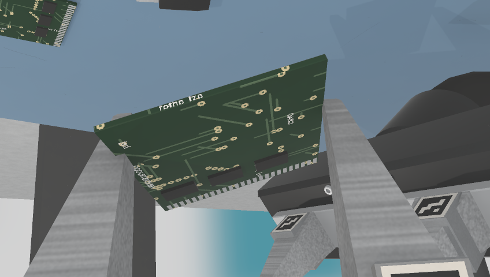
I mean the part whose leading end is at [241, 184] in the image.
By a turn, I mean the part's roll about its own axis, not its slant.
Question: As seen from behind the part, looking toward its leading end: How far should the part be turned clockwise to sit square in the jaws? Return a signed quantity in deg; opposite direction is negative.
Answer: 14

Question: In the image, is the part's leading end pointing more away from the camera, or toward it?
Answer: away
